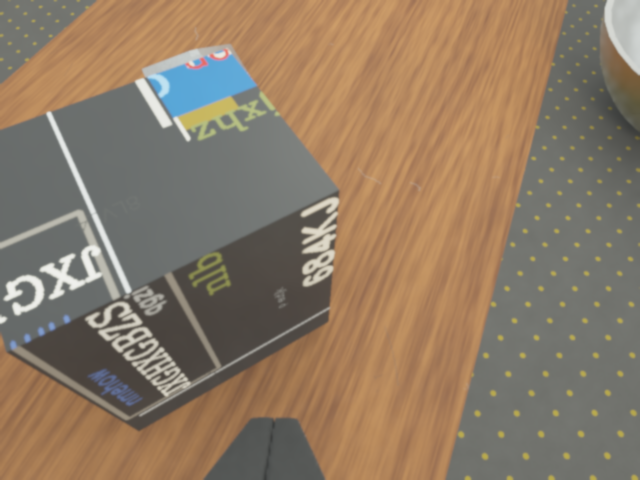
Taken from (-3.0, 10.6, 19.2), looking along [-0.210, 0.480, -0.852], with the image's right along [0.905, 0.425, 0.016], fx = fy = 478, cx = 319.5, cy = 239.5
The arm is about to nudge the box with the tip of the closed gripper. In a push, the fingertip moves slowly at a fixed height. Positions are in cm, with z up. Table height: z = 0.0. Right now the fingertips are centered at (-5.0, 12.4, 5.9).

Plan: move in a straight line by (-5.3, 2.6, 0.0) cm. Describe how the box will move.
It slides, and turns clockwise by about 15° (seen from above).

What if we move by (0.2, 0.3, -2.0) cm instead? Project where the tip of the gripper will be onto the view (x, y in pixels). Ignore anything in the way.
(289, 429)

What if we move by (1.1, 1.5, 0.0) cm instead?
(335, 390)

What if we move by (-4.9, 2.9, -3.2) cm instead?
(200, 308)

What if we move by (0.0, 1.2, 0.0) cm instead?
(294, 384)

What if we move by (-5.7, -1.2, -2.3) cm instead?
(101, 395)

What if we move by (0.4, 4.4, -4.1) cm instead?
(347, 338)
